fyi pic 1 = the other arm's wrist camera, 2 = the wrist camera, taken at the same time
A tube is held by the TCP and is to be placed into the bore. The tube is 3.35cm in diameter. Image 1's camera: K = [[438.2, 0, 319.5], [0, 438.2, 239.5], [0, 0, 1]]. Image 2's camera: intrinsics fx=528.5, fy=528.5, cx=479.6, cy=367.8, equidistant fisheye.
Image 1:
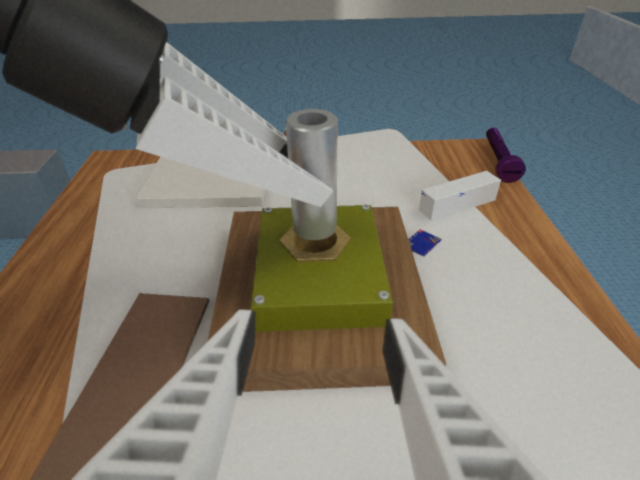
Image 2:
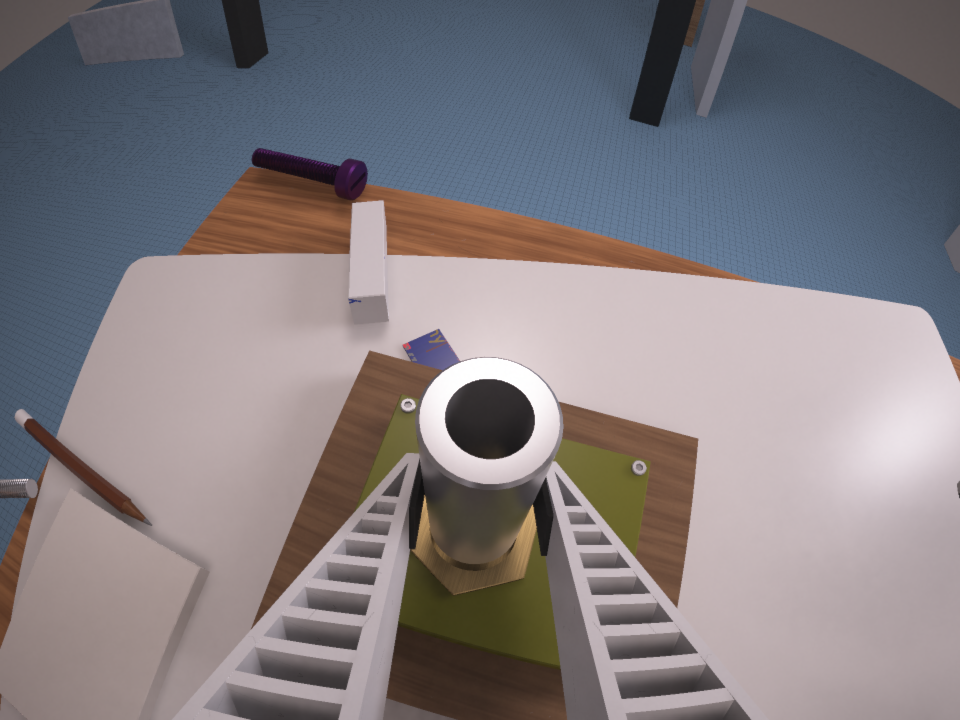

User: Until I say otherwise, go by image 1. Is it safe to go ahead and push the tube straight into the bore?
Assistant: Yes. It's lined up and straight, so guide it straight in.
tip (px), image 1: (314, 226)
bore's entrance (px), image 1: (315, 238)
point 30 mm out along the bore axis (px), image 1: (314, 206)
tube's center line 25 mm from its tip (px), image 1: (313, 198)
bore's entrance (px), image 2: (473, 528)
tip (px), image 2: (474, 520)
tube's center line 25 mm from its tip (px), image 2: (477, 500)
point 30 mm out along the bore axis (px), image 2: (477, 506)
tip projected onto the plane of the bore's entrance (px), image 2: (473, 528)
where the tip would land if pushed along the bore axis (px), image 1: (315, 238)
